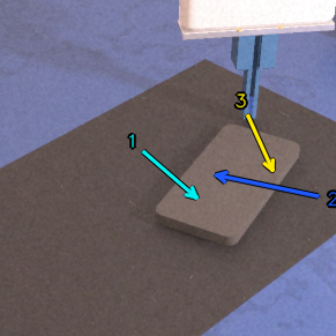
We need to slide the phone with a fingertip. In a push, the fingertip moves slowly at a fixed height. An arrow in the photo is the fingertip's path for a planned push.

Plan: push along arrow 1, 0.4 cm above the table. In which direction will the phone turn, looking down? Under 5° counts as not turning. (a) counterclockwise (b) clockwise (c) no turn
a
